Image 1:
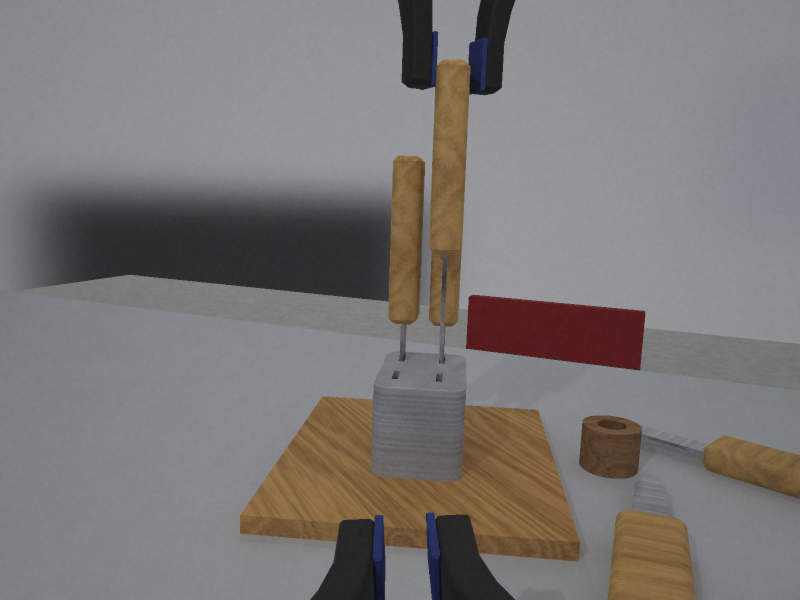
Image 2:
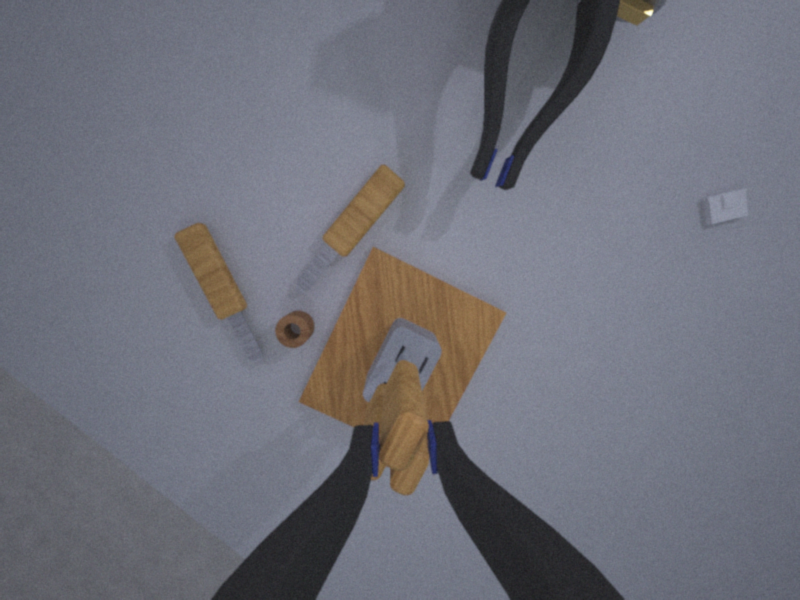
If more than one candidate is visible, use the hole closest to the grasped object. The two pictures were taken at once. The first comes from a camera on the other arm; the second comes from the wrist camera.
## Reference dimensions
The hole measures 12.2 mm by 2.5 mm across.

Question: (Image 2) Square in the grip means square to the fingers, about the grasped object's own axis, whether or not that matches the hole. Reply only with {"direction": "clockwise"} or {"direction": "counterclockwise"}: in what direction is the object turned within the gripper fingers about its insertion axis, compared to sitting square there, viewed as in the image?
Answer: {"direction": "clockwise"}
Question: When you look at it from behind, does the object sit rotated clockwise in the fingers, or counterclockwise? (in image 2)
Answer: clockwise
